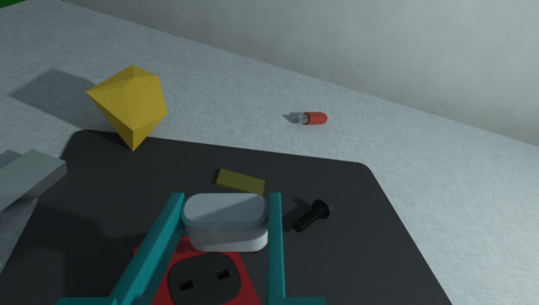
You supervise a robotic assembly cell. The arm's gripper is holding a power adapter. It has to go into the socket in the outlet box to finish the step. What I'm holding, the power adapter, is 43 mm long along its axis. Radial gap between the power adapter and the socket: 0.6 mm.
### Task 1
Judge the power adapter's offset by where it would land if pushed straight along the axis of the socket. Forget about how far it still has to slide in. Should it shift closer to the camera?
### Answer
Yes
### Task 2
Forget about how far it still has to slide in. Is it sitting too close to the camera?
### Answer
No
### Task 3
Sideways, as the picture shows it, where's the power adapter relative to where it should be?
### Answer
Too far right
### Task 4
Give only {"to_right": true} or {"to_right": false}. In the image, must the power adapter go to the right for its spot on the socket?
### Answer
{"to_right": false}
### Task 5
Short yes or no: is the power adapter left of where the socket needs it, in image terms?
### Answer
No
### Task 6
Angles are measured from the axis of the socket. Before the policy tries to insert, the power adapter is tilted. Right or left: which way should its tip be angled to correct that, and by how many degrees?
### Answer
Left, 15 degrees
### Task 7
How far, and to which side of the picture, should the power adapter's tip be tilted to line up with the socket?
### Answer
15° to the left
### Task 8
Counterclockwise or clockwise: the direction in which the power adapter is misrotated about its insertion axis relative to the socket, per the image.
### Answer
clockwise
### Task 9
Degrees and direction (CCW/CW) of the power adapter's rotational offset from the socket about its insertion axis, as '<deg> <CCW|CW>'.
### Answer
25 CW
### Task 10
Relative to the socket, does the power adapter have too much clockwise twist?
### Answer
Yes.
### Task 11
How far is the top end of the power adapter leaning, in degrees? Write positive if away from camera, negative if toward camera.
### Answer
-11°
